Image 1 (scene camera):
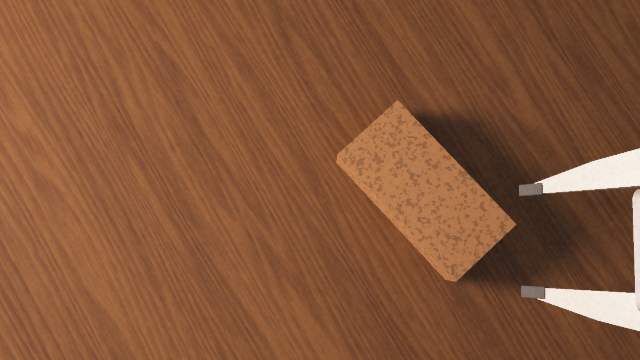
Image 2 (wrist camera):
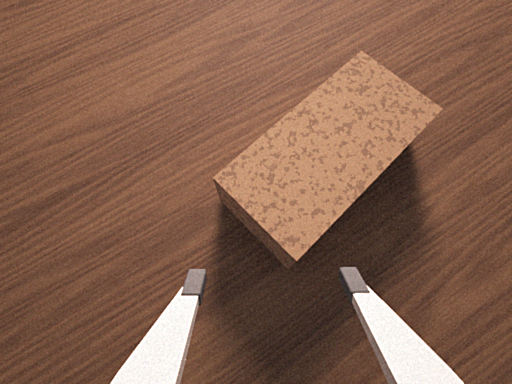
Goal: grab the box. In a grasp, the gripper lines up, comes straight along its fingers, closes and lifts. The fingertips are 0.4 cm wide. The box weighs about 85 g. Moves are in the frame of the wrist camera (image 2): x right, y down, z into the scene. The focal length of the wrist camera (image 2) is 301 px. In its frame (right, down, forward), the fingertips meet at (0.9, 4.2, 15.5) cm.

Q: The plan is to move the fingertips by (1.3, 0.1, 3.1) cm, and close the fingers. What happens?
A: It slips out as the fingers close.
